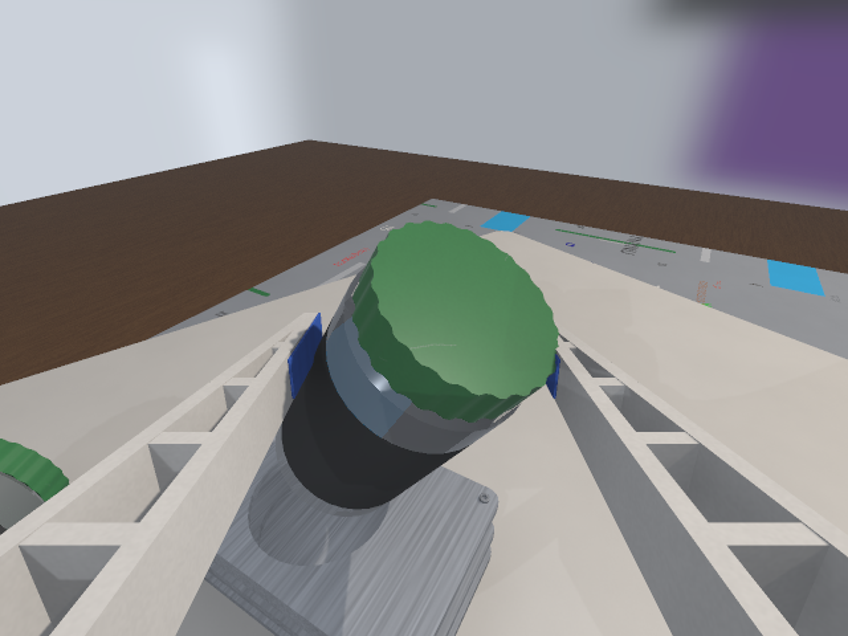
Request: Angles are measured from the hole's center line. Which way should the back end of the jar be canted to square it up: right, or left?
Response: It should be canted left.

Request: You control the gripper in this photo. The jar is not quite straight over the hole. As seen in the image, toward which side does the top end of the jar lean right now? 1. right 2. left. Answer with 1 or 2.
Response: 1

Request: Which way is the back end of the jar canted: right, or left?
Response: It's canted right.

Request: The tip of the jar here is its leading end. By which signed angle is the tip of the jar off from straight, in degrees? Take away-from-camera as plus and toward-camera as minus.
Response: +26°

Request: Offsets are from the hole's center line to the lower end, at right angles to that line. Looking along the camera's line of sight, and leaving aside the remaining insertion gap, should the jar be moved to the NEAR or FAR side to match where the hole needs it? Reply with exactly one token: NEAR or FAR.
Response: NEAR

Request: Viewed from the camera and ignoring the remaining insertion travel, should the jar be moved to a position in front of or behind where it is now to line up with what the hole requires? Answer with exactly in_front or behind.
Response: in_front

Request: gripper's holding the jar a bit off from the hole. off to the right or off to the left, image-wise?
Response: to the right

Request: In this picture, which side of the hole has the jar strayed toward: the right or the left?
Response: It has strayed toward the right.

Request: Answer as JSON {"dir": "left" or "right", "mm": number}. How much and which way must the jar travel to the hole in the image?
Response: {"dir": "left", "mm": 11.8}
